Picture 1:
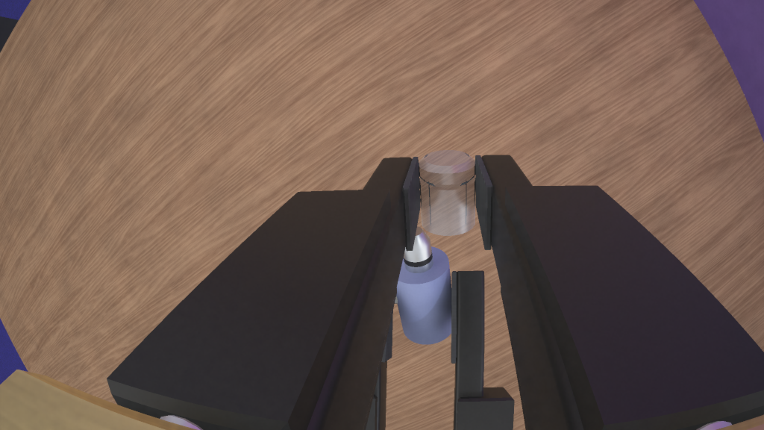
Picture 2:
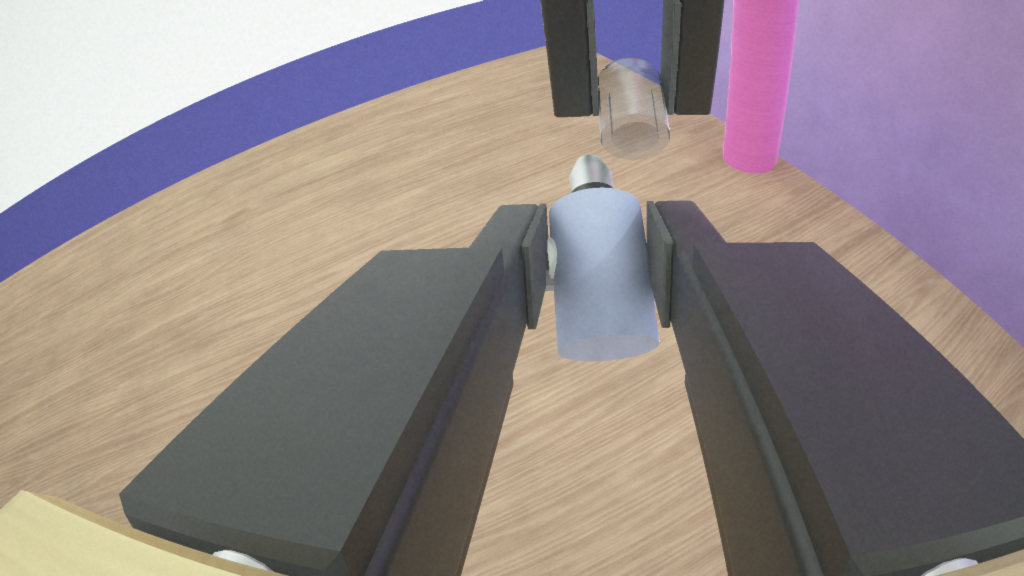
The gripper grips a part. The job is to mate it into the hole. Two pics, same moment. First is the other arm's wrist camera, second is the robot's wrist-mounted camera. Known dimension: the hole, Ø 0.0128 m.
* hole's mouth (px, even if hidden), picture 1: [448, 222]
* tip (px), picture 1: [413, 231]
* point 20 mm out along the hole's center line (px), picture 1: [448, 268]
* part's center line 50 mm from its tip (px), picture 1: [428, 323]
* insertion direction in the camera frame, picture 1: [-0.09, -0.89, -0.45]
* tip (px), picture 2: [588, 161]
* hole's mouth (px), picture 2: [635, 137]
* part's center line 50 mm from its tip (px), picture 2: [608, 344]
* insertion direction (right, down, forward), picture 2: [0.05, -0.90, 0.43]
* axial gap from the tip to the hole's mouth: 5.4 mm
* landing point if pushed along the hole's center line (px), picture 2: [588, 146]
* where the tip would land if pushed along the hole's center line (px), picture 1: [412, 218]
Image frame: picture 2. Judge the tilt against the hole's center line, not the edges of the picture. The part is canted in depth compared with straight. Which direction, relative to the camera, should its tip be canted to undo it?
Away from the camera
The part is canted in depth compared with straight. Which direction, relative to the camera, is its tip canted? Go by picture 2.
Toward the camera
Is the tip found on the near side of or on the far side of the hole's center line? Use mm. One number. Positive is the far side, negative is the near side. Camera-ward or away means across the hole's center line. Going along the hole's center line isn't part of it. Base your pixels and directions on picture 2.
2.5
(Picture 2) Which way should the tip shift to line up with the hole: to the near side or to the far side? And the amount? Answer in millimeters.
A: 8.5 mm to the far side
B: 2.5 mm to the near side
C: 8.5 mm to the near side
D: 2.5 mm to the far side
B
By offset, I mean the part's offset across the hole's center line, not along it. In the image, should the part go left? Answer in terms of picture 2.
No
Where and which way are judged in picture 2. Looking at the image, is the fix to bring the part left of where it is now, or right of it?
The fix is to bring it right.
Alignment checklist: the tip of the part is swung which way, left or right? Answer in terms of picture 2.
left
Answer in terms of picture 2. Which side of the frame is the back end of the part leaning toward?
Right
